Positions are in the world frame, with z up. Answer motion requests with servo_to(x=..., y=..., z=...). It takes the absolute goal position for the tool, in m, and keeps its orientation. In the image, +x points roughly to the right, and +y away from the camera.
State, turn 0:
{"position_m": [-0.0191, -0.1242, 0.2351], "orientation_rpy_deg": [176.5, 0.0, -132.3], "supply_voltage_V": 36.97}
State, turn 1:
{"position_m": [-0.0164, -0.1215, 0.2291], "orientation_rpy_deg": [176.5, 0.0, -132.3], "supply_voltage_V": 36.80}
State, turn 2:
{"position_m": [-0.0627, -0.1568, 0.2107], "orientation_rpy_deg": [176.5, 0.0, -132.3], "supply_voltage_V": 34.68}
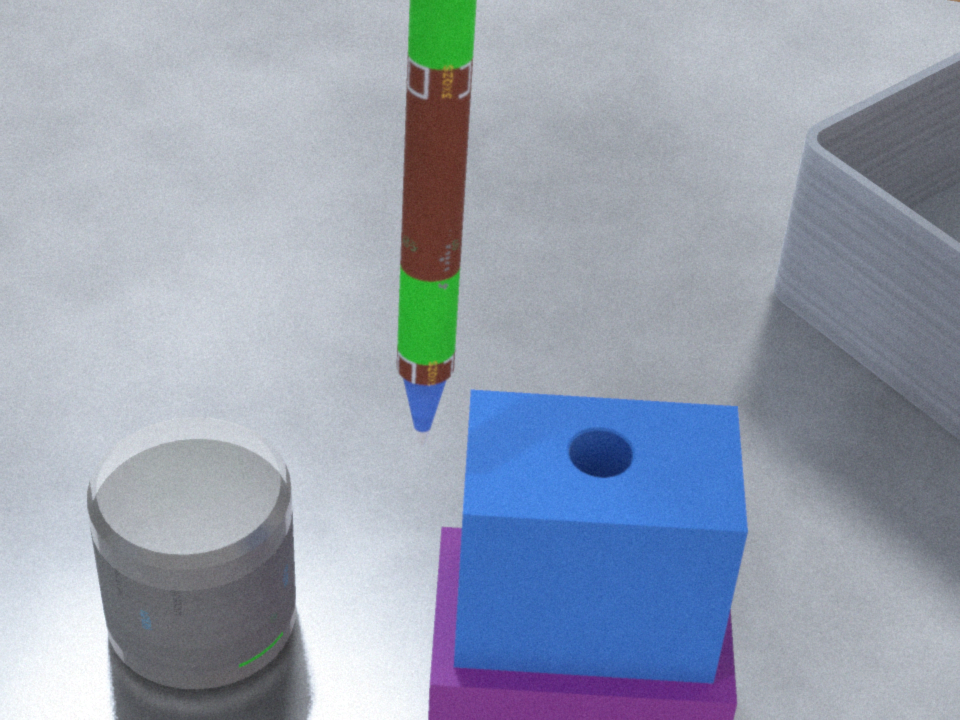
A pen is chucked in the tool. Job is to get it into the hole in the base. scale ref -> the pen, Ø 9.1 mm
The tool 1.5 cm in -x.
servo_to(x=-0.0777, y=-0.1568, z=0.2107)

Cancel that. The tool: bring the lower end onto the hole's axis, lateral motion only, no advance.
servo_to(x=-0.0323, y=-0.1466, z=0.2107)

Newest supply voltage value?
34.68 V
